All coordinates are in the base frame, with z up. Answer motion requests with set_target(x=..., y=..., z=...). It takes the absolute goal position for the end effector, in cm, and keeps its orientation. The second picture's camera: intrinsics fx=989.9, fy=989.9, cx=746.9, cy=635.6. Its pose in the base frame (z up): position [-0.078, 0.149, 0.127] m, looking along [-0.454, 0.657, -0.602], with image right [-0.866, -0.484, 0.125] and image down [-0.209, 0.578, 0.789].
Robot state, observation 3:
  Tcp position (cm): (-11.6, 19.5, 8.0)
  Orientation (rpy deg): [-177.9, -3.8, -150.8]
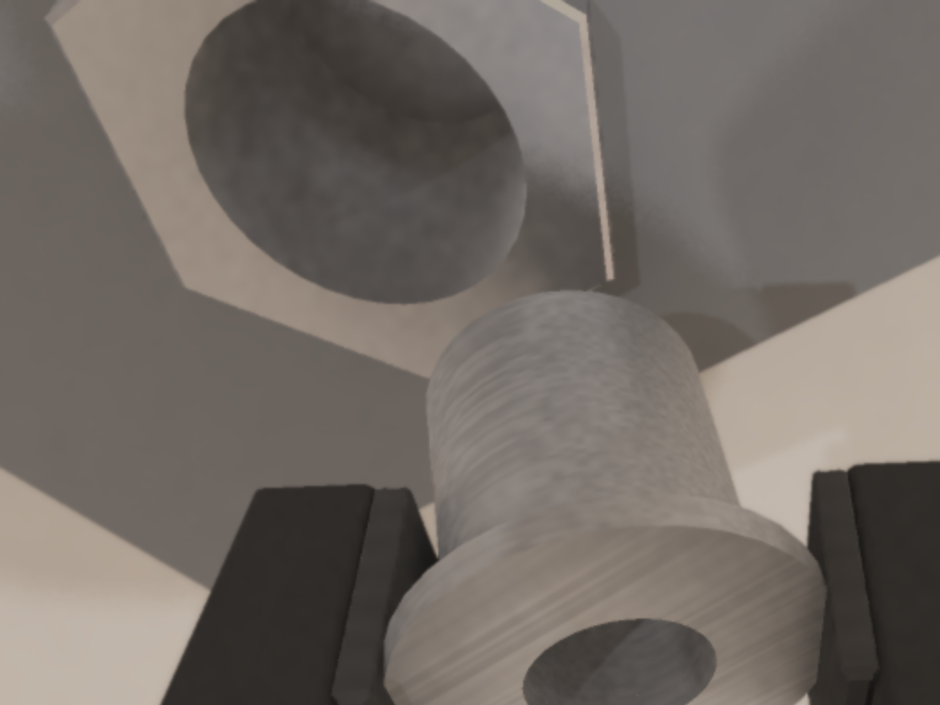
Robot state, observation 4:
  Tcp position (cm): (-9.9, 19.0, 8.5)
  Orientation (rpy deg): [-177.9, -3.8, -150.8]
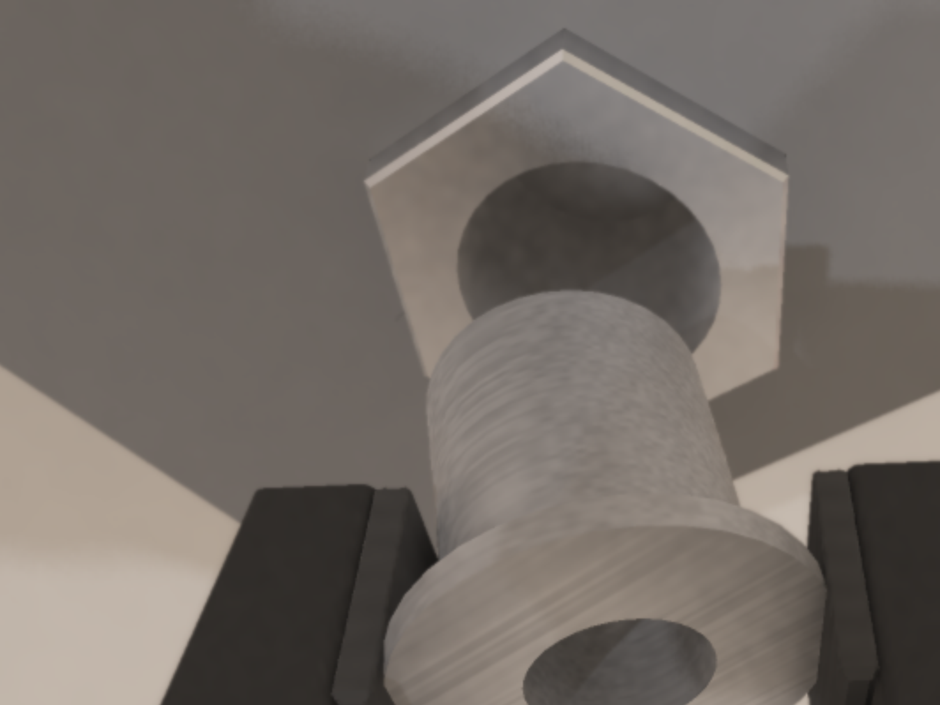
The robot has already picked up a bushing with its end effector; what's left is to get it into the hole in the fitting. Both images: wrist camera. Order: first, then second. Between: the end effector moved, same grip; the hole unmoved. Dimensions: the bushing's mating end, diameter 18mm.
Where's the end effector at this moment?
(-9.9, 19.0, 8.5)

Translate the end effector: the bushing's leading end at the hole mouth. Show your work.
Now at (-9.9, 19.0, 8.5)
Move by (-0.2, -0.1, -1.3)
x: -9.9 - 0.2 = -10.1
y: 19.0 - 0.1 = 18.9
z: 8.5 - 1.3 = 7.2
Final answer: set_target(x=-10.1, y=18.9, z=7.2)
